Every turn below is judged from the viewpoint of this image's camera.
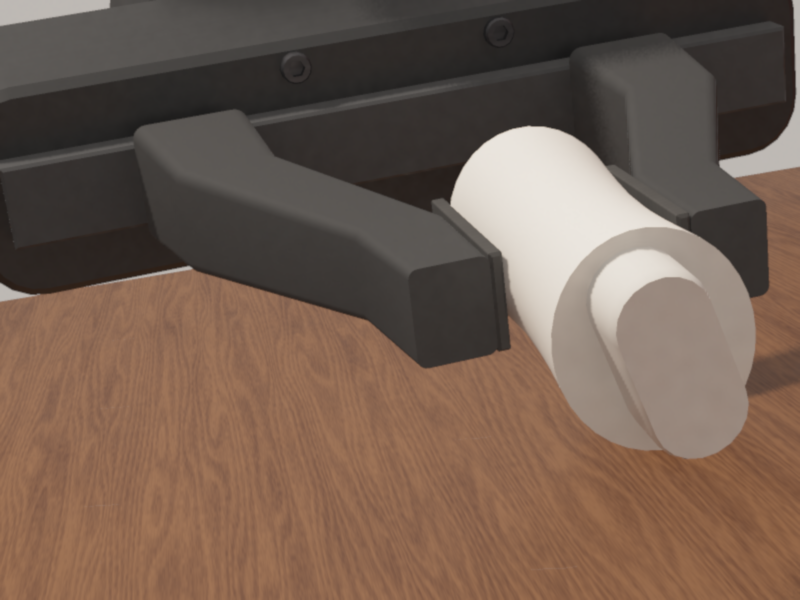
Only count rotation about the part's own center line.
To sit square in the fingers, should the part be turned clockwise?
yes
